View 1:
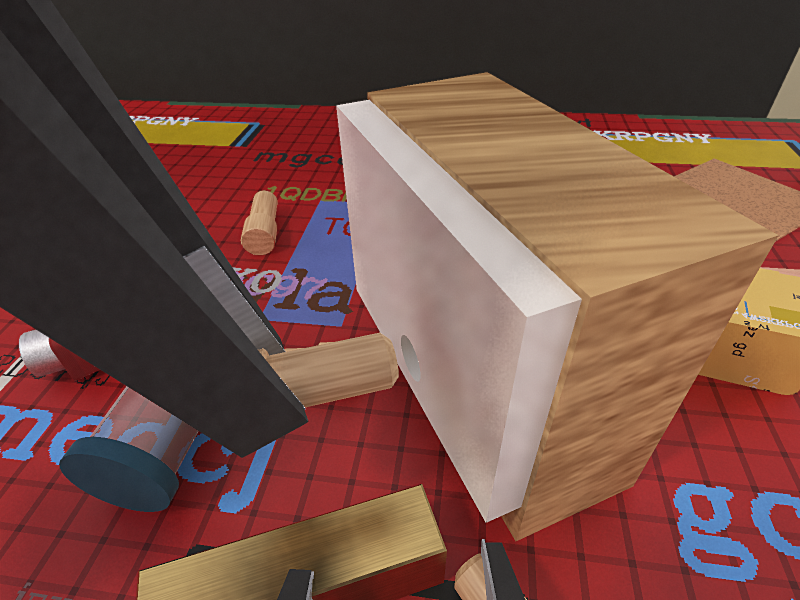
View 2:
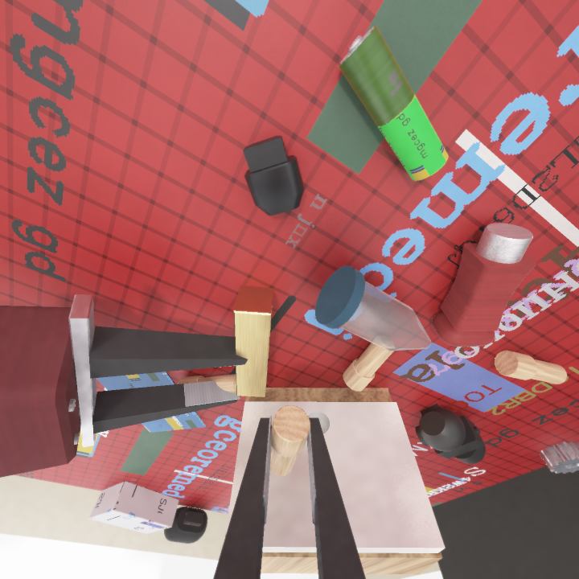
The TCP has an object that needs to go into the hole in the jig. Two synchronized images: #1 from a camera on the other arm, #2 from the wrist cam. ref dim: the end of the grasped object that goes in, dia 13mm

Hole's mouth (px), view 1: [410, 358]
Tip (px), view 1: [393, 358]
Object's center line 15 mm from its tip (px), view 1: [329, 372]
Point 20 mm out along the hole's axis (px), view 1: [349, 378]
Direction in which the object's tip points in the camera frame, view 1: [0.97, -0.19, 0.17]
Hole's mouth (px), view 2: [317, 422]
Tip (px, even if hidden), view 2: [280, 463]
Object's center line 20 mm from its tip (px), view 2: [285, 446]
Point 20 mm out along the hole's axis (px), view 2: [319, 405]
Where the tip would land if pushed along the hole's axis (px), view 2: [281, 474]
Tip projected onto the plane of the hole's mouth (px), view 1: [447, 340]

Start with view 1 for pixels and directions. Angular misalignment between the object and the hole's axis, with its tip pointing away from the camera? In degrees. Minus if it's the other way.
-5.4

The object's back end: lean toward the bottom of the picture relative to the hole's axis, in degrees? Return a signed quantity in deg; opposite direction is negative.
-5.9

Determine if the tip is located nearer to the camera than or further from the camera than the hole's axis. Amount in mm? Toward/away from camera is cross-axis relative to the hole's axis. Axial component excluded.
37 mm nearer

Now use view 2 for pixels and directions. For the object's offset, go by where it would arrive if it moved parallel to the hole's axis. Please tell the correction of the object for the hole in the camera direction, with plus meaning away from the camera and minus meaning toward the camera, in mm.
+31 mm
